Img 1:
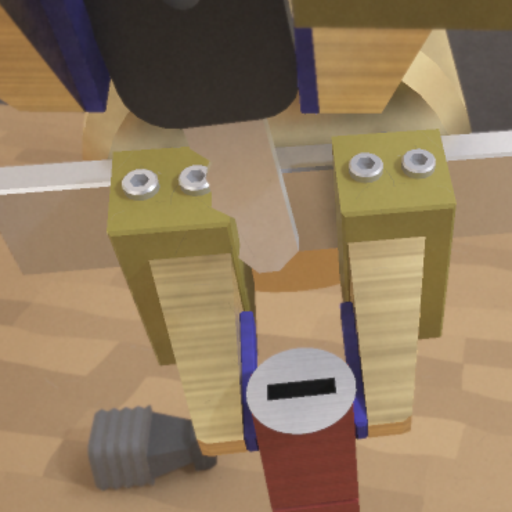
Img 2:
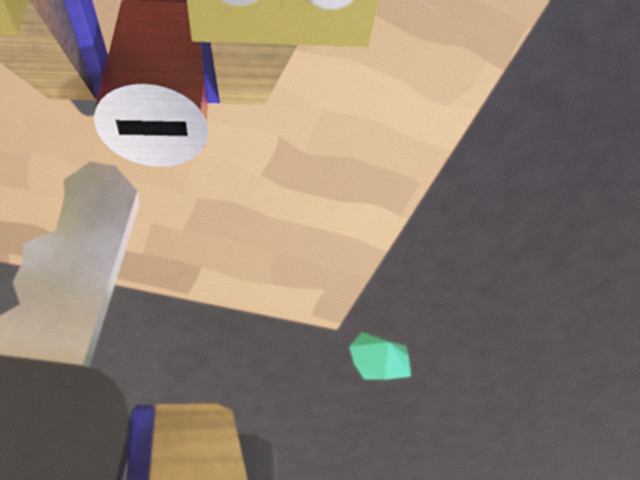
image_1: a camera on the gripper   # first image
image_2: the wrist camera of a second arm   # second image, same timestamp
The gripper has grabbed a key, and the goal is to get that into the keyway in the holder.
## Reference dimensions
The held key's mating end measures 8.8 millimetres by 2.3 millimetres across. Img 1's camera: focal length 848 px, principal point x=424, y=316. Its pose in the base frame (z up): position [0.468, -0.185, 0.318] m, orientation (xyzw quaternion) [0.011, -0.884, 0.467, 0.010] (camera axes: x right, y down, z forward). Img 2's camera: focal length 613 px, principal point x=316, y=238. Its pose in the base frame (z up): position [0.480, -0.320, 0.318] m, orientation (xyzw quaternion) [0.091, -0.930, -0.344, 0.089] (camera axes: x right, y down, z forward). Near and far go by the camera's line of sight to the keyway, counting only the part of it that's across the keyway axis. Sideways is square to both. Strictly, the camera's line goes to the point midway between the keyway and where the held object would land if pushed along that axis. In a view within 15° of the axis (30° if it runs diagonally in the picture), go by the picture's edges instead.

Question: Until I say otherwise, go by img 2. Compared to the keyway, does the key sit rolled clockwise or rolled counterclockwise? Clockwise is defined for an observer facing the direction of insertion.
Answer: clockwise
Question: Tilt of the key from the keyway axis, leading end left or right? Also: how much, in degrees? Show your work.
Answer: Leading end at x=103, y=170
20 mm back along its center line: x=42, y=335
If it were straight, that would be at x=69, y=337
The difference has a component of 26.5 px left
At about 12.12 px/mm, that's 26.5 / 12.12 = 2.2 mm
Its tail end leans asin(2.2 / 20) = 6° that way, so its leading end points right
Answer: 6 degrees right
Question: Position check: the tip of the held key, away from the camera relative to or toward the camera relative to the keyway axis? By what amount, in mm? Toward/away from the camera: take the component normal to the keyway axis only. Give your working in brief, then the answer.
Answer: Img 2: leading end at x=103, y=170, keyway at x=152, y=128
Img 1: leading end at x=269, y=265, keyway at x=301, y=389
Let g be the gap along the axis, d the offset away from img 2's camera, and s the offset to the right in img 2
s ≈ -4.6 mm
In img 2 it looks 5.5 mm out along the axis: 0.7 g + 0.72 d + 0.03 s = 5.5
In img 1 it looks 16.3 mm out along the axis: 0.62 g - 0.74 d - 0.25 s = 16.3
Solving: g = 15.6 mm, d = -7.4 mm
Answer: 7.4 mm toward
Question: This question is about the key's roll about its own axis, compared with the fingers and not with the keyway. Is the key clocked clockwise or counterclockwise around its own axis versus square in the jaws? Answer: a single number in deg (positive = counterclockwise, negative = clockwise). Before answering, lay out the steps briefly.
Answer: Across its leading end, its midline runs from x=91, y=168 to x=116, y=172
Square in the fingers, that would run from x=91, y=168 to x=116, y=172
So it's rolled about 0°
Answer: 0
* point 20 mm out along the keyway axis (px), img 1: x=287, y=284
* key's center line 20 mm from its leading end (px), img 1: x=229, y=137
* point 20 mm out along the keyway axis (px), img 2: x=133, y=249
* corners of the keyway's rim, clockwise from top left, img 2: x=114, y=119, x=186, y=121, x=188, y=136, x=118, y=134
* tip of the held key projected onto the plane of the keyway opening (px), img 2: x=123, y=77
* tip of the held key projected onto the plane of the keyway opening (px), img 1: x=281, y=345
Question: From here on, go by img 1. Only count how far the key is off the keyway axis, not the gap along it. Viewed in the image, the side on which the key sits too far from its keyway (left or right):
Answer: Left
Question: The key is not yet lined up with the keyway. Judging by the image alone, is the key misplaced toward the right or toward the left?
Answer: Toward the left
